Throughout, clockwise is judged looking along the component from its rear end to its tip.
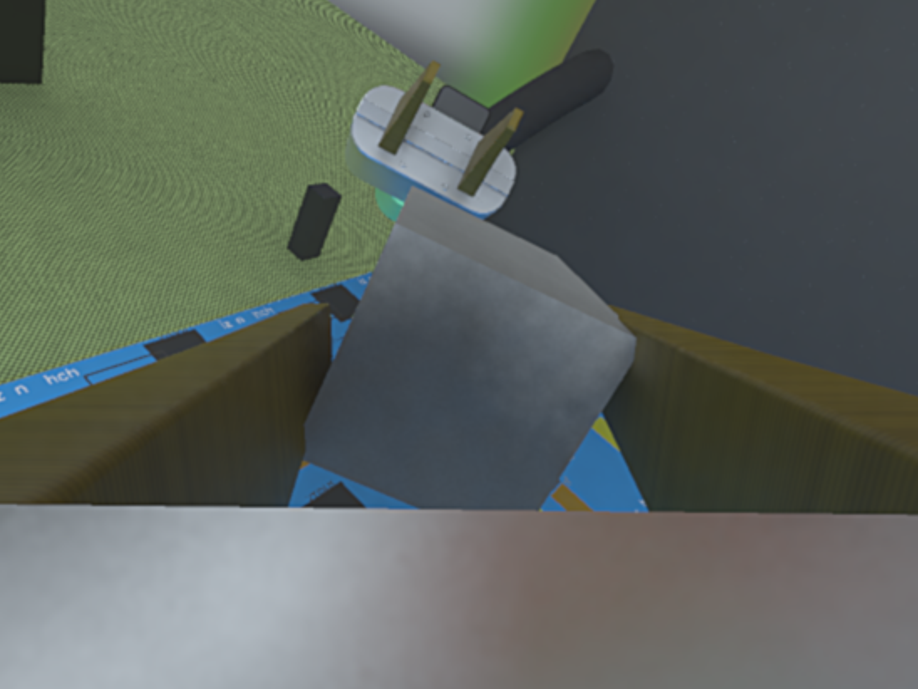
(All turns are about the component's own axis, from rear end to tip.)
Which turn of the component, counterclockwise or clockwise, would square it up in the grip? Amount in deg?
Counterclockwise, 25°
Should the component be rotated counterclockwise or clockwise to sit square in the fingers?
Counterclockwise
